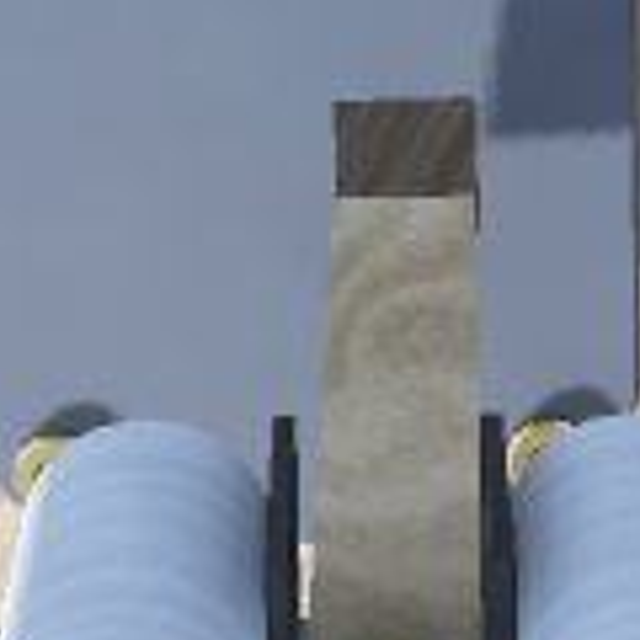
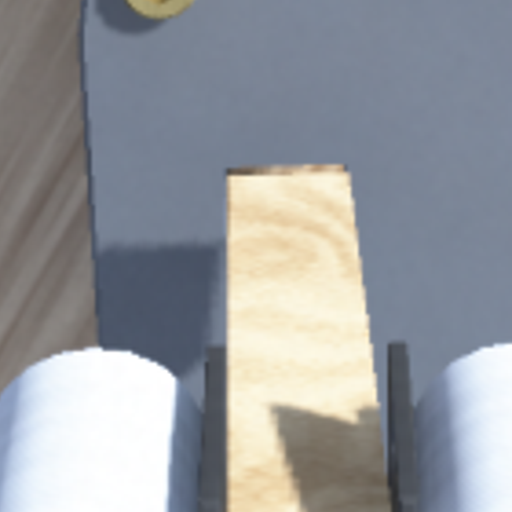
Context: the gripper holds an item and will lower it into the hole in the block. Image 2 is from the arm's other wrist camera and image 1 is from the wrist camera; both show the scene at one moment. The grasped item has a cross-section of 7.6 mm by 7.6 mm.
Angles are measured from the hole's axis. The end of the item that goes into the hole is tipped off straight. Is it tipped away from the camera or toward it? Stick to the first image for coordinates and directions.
toward
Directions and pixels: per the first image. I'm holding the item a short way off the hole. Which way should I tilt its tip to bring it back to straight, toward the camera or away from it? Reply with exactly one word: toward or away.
away
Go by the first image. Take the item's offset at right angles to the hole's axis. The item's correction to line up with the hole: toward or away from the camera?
Toward
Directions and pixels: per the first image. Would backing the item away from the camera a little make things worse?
Yes
